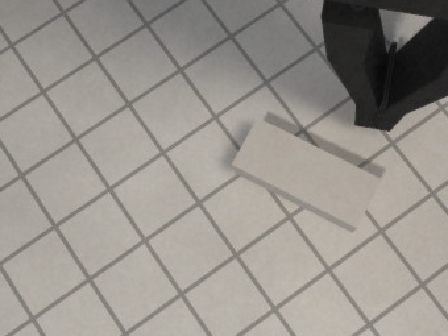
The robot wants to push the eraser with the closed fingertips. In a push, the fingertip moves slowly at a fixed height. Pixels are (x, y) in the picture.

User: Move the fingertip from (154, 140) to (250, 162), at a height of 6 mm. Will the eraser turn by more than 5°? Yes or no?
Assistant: No

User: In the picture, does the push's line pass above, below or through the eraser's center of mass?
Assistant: Through it

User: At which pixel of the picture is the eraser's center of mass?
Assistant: (305, 175)

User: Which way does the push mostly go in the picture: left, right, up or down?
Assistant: right
